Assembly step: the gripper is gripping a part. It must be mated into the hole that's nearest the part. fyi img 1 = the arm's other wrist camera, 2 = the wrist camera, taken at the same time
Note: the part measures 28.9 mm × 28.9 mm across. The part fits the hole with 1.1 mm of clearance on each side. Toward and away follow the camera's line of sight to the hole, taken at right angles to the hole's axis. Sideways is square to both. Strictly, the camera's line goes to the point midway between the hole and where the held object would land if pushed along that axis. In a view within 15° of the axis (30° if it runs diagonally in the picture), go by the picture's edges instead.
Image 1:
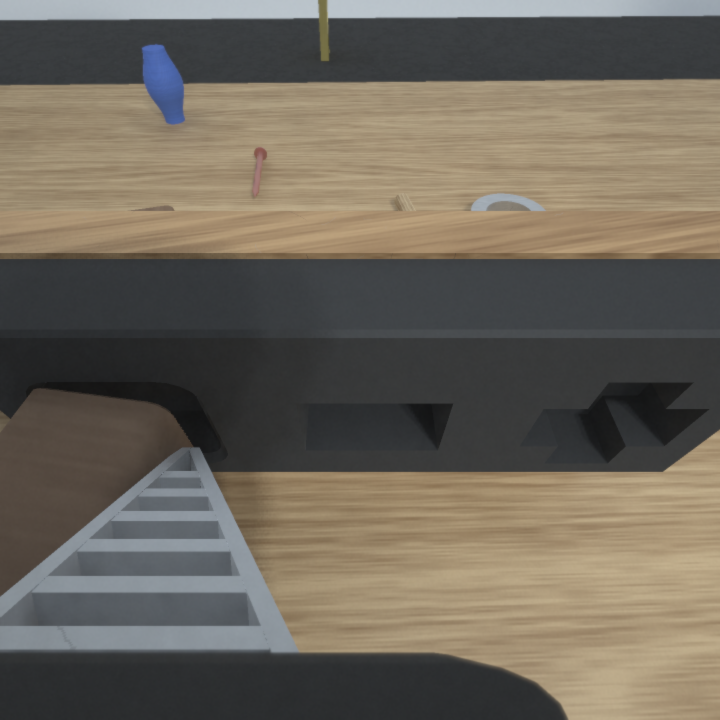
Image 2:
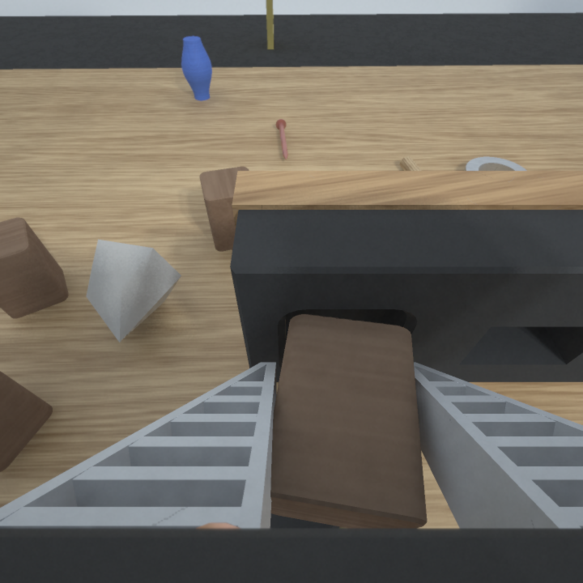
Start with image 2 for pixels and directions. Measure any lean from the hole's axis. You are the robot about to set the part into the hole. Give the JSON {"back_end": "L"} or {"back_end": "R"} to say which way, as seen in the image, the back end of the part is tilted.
{"back_end": "L"}

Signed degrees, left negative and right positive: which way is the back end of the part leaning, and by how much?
-9°

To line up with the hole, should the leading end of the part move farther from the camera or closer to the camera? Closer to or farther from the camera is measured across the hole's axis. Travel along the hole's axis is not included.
Farther
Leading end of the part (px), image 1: (128, 431)
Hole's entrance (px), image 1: (137, 428)
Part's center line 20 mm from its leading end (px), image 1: (76, 524)
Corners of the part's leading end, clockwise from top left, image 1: (29, 385), (165, 404), (207, 467), (99, 451)
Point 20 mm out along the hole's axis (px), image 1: (104, 518)
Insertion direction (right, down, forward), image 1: [0.00, -0.78, 0.62]
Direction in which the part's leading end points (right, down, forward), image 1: [0.15, -0.78, 0.61]
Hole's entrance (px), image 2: (341, 347)
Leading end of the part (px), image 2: (343, 349)
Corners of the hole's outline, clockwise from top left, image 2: (285, 314), (414, 314), (384, 372), (285, 372)
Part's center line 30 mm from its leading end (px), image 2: (336, 472)
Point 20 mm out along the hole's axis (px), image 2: (349, 420)
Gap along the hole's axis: 0.24 cm
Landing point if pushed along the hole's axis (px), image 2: (342, 341)
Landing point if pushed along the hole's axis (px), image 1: (131, 421)

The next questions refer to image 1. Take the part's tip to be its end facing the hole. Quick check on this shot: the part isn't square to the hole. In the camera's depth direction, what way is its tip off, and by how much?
Toward the camera, 5°

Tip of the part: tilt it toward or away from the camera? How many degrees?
Away, 5°

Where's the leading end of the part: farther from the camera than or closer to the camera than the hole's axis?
Closer

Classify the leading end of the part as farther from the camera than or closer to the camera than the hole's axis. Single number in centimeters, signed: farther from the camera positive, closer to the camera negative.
-0.26
